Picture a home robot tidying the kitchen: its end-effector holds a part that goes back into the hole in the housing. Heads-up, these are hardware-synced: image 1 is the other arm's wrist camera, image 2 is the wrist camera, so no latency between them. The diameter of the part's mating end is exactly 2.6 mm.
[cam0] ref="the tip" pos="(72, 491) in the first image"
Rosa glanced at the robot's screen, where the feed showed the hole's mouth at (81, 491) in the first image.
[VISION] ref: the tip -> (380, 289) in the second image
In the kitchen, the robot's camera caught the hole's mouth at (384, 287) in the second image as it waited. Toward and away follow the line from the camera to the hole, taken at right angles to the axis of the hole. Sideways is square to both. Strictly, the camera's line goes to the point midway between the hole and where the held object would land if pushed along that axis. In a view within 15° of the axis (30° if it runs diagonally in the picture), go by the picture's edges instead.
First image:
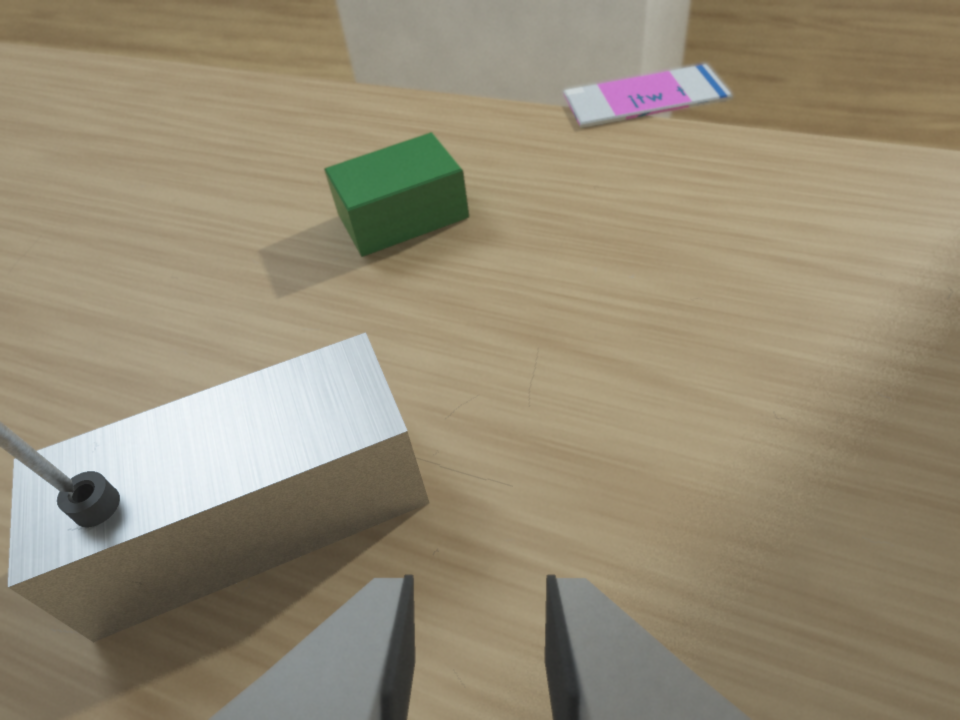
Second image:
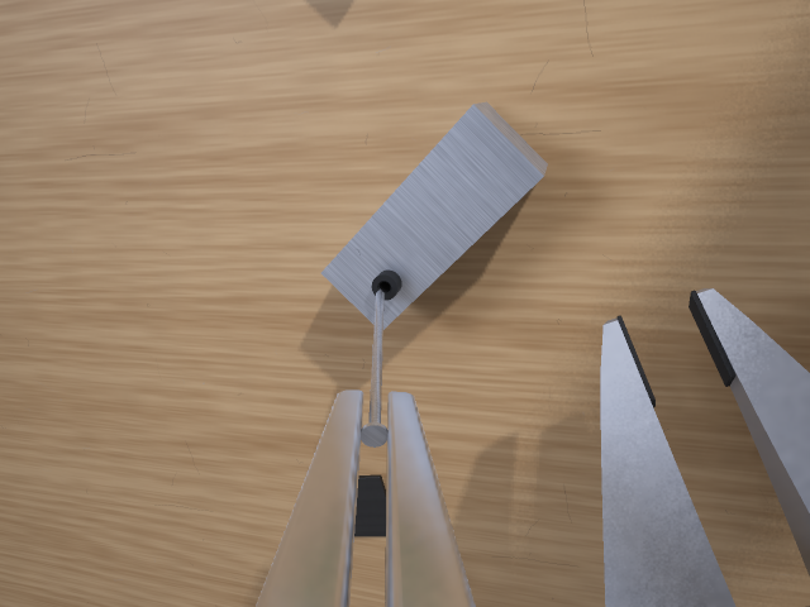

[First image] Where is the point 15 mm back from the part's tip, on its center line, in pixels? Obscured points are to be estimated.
(36, 462)
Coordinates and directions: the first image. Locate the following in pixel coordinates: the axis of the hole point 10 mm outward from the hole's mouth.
(49, 461)
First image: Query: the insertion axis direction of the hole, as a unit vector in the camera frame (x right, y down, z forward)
[0.10, 0.64, 0.76]
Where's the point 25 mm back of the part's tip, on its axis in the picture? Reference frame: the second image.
(378, 326)
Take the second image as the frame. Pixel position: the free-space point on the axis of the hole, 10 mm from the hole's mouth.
(374, 298)
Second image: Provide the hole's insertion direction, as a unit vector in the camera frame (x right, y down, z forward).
[0.27, -0.34, 0.90]
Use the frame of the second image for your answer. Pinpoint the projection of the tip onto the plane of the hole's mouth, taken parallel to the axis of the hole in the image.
(380, 289)
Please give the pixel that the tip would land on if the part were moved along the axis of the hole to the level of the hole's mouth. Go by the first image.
(73, 491)
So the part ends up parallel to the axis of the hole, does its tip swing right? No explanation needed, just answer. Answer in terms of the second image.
yes
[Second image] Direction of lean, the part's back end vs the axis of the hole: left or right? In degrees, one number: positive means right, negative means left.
+16
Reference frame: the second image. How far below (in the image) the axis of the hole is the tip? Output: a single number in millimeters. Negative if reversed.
+1
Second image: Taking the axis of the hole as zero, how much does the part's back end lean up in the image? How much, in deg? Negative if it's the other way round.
-5
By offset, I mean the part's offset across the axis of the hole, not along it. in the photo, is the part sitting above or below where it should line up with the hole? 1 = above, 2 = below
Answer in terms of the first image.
2
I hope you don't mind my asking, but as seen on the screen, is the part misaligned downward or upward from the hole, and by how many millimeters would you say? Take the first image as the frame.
Downward, 1 mm
